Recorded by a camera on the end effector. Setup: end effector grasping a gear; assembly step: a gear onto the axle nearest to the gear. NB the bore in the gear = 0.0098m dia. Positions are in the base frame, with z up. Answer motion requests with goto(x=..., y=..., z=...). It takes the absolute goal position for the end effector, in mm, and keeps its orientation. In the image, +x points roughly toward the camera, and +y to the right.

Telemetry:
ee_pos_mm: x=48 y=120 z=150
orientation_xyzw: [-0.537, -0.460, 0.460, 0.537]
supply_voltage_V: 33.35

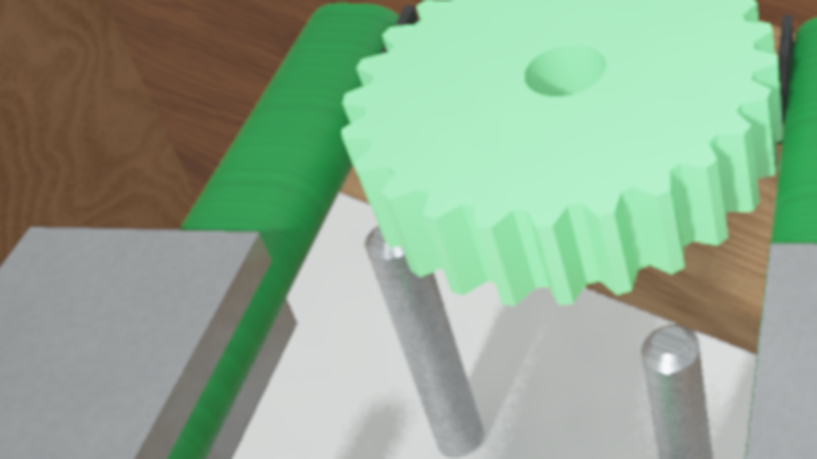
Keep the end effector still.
goto(x=48, y=120, z=150)
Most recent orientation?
[-0.537, -0.460, 0.460, 0.537]
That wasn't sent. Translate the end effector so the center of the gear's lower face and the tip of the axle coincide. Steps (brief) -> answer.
Now at x=48 y=120 z=150
Move by x=-6 y=7 z=-49
x: 48 - 6 = 42
y: 120 + 7 = 127
z: 150 - 49 = 101
Answer: goto(x=42, y=127, z=101)
